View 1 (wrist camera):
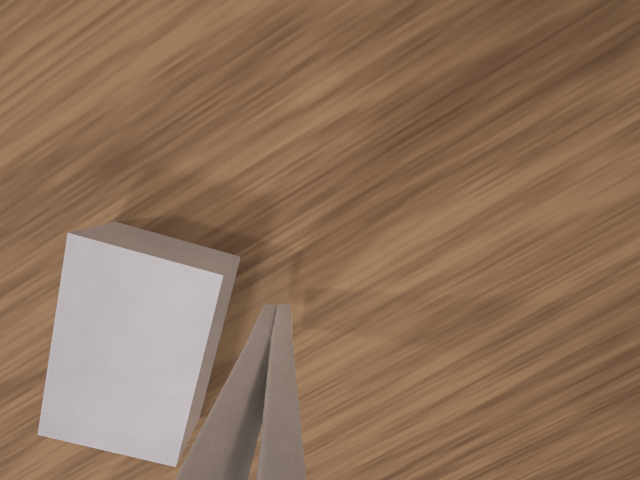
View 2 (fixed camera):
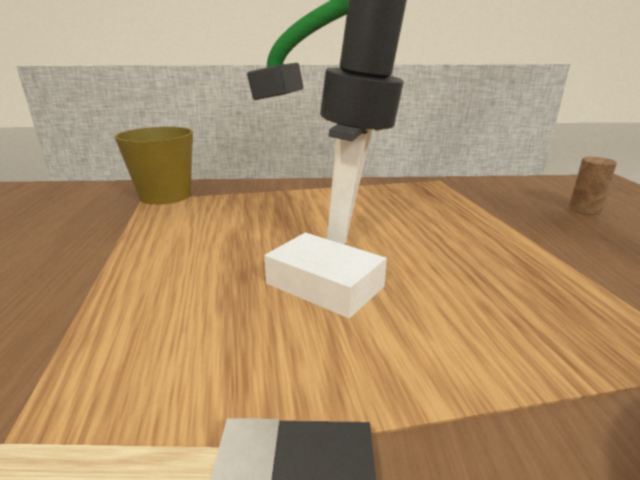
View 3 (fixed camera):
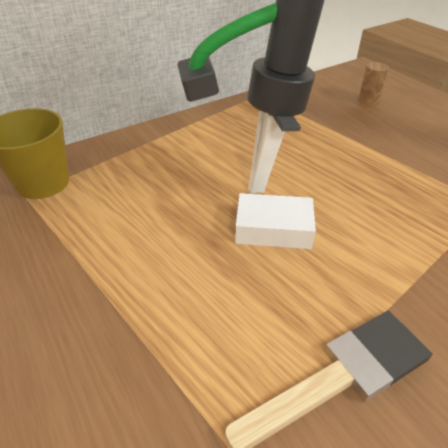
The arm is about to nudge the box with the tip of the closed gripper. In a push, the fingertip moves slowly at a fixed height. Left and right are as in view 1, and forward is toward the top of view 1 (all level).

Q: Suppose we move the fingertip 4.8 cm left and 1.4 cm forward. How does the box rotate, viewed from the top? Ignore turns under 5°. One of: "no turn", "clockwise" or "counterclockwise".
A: counterclockwise

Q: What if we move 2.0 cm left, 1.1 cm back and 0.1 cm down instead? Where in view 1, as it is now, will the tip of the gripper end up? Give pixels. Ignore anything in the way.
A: (230, 348)

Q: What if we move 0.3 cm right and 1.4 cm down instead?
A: (289, 309)
